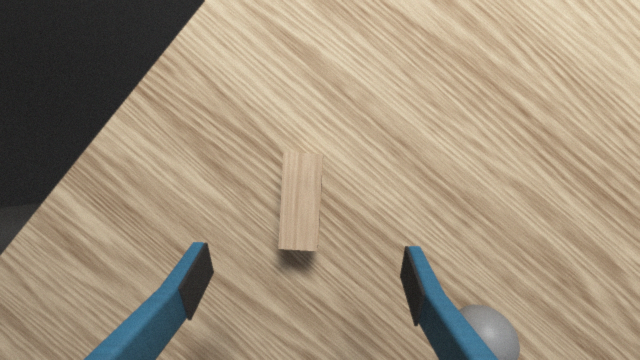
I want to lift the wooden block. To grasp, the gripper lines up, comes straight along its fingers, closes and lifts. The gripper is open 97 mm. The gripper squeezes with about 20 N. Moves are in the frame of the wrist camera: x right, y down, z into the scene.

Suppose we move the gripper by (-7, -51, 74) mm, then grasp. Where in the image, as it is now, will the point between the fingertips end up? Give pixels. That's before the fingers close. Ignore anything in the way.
(302, 166)

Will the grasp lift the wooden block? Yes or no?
Yes
